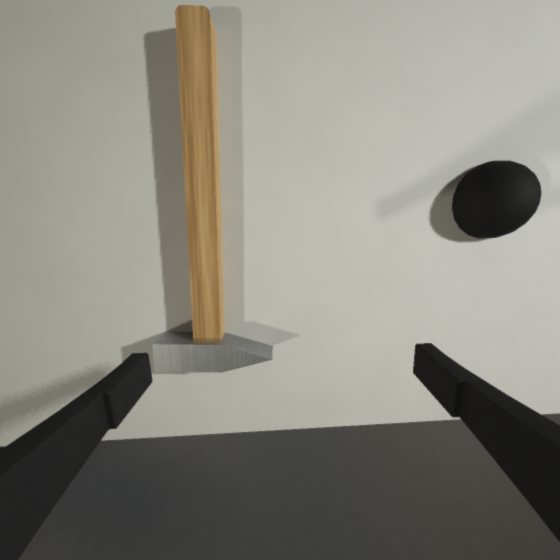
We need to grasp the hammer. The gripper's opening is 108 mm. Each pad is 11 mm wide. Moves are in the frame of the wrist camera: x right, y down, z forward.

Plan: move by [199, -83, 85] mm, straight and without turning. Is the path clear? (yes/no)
yes

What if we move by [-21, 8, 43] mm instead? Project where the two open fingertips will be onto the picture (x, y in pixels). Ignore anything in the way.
[151, 357] and [340, 351]

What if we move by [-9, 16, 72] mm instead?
[188, 355] and [346, 350]

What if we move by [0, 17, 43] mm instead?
[187, 373] and [376, 367]

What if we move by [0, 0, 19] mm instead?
[170, 354] and [393, 347]
